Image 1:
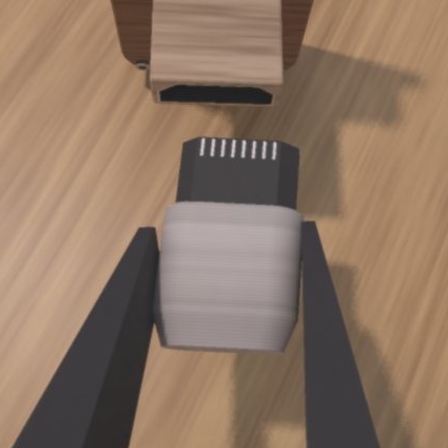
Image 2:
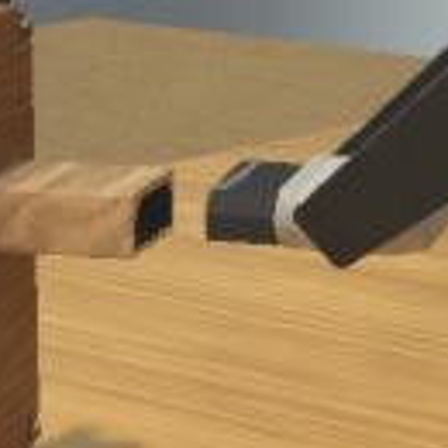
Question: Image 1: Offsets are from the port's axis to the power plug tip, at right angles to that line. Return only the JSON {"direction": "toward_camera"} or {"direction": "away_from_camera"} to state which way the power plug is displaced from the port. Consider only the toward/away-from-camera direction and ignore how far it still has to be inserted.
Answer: {"direction": "toward_camera"}

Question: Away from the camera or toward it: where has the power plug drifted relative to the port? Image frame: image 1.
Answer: Toward it

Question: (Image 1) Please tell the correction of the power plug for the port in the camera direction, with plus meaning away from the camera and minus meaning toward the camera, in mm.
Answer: +2.5 mm

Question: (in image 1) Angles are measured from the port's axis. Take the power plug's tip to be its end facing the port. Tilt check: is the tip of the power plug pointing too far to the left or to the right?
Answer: right

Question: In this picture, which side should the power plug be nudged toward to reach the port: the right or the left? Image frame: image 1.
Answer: It should be nudged toward the left.

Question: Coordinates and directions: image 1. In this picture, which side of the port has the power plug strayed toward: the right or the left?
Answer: It has strayed toward the right.

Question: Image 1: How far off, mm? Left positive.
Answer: -5.1 mm

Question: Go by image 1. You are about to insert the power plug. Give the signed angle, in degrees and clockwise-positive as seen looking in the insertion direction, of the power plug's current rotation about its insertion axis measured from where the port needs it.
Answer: -8°

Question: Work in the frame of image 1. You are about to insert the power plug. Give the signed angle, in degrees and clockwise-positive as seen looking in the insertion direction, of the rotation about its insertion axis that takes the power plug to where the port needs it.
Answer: +8°

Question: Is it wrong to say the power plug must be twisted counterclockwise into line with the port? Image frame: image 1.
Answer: Yes
